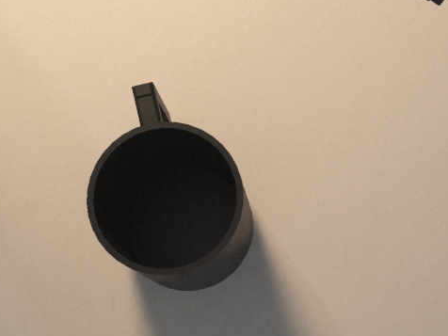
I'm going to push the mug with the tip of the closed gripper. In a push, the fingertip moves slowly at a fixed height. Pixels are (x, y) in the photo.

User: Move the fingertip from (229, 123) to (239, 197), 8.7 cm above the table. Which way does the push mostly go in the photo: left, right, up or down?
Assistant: down

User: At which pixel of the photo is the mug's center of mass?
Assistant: (177, 205)

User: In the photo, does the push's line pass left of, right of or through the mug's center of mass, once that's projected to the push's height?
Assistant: Right of it

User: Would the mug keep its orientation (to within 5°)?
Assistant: No.
